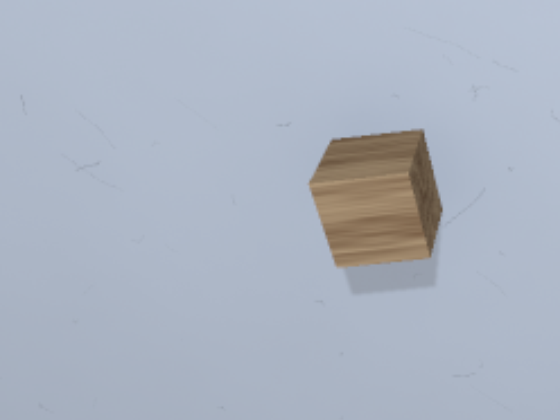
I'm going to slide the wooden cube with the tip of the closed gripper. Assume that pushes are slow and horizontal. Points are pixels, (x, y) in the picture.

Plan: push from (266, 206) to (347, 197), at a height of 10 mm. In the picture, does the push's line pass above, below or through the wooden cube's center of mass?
Through it

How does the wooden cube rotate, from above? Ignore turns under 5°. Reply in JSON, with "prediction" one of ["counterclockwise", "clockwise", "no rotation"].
{"prediction": "no rotation"}
